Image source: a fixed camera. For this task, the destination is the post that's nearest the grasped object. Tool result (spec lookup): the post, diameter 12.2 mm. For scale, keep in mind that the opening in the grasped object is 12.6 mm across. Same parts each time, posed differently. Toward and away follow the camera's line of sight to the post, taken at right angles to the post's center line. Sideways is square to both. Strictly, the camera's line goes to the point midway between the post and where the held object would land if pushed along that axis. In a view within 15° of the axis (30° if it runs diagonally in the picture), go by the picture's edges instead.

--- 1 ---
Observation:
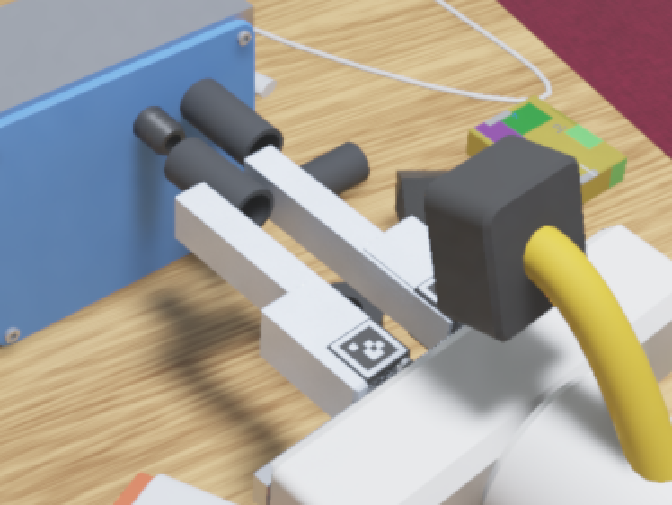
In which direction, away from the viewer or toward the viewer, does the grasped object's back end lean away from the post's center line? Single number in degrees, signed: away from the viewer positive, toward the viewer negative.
0
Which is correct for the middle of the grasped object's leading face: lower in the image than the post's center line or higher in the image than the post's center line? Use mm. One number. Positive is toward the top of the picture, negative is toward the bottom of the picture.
-2
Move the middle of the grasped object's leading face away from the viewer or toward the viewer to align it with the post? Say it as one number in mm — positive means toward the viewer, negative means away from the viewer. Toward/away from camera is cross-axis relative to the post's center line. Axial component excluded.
0
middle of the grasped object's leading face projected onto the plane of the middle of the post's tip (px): (168, 146)
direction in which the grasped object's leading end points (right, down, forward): [-0.73, -0.44, 0.53]

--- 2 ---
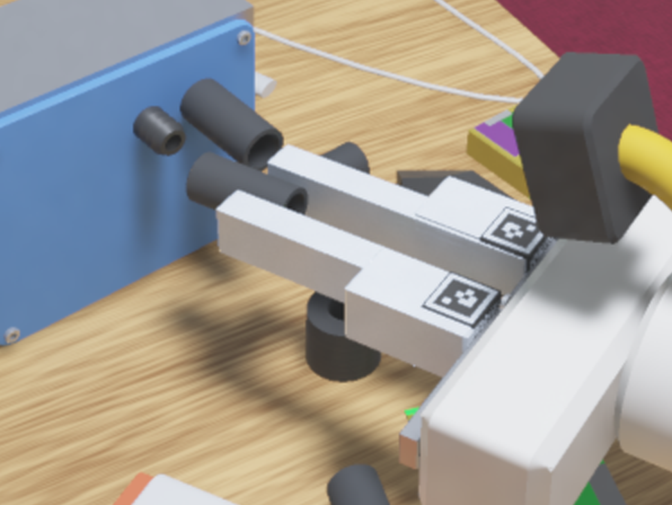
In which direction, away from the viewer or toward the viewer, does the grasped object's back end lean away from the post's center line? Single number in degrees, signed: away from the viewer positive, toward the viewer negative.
8
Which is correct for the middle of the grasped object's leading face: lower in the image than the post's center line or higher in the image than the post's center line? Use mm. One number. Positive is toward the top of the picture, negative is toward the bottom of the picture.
-2
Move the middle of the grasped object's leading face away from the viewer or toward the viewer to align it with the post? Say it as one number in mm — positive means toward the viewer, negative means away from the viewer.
-1
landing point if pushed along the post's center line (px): (166, 147)
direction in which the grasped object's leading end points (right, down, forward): [-0.89, -0.30, 0.34]

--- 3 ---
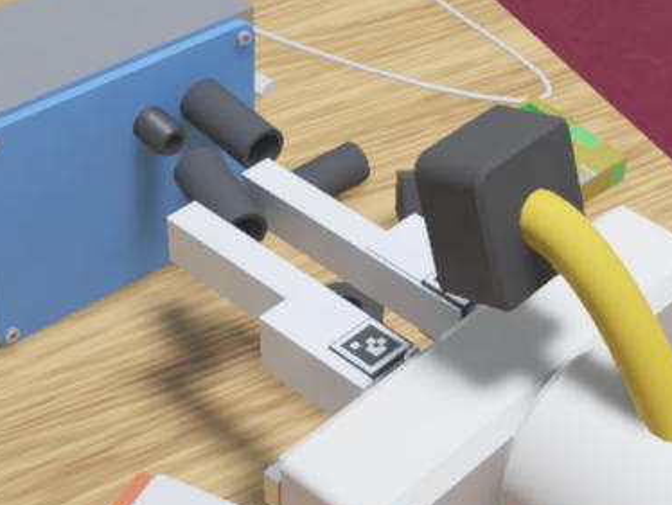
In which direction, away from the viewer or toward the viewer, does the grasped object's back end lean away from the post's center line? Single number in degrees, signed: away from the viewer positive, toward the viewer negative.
-7
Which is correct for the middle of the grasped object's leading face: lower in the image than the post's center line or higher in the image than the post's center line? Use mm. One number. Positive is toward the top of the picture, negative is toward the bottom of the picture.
-1
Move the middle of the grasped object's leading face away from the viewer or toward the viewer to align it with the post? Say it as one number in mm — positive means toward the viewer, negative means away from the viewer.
-1
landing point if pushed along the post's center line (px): (169, 144)
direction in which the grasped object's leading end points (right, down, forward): [-0.53, -0.54, 0.65]
